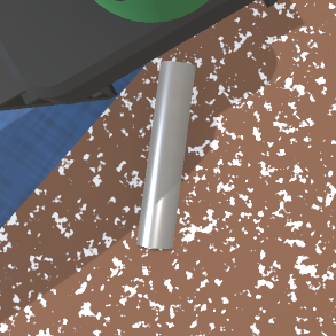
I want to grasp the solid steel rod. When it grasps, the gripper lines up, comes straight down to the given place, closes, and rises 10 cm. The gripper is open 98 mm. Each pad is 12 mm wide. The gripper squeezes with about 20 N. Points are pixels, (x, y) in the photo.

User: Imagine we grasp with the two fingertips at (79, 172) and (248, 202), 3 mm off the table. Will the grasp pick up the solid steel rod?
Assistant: Yes.
